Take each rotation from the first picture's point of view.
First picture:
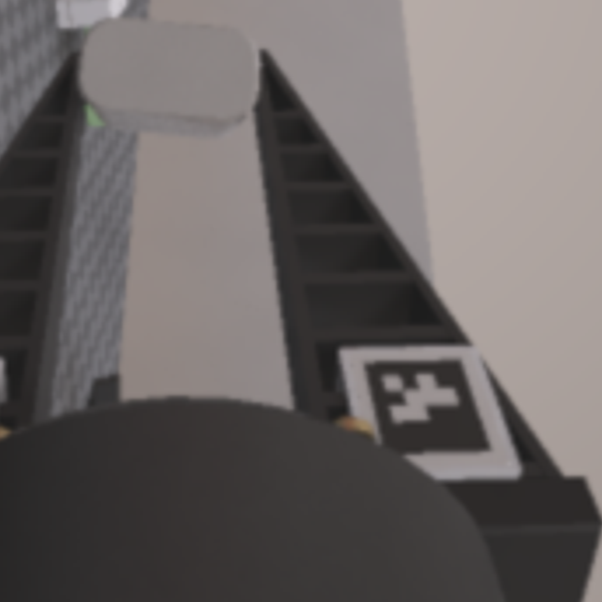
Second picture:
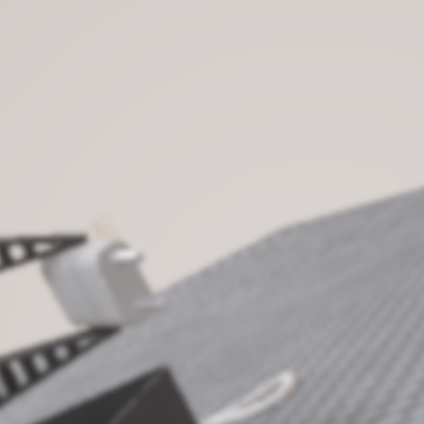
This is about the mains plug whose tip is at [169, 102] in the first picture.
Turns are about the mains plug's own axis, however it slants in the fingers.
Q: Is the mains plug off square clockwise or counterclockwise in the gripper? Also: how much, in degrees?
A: 6° clockwise

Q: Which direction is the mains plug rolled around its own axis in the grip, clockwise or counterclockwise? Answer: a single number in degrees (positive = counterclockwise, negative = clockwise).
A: -6
